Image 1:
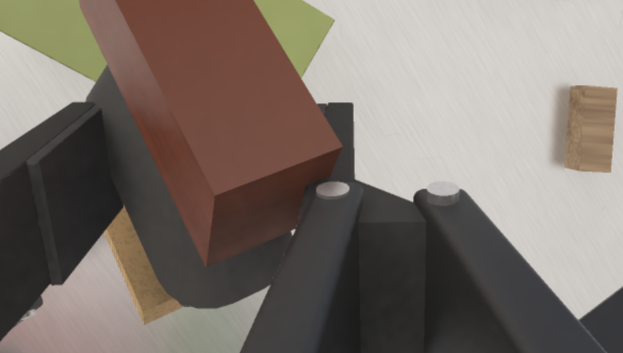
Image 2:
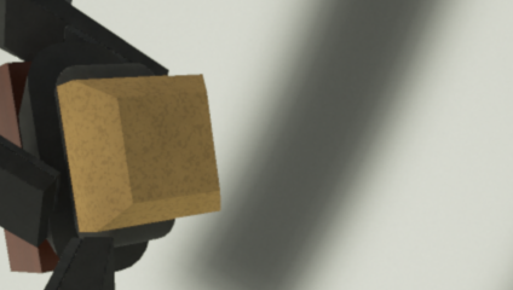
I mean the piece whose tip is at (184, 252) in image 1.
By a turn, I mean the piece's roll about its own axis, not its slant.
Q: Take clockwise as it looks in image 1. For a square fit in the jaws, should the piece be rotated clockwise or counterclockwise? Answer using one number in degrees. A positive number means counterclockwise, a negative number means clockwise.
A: -31.7
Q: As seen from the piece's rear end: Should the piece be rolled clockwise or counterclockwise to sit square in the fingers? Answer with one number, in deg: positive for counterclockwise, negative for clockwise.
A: -31.7
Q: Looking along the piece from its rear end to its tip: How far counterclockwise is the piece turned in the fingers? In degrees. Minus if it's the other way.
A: 31.7
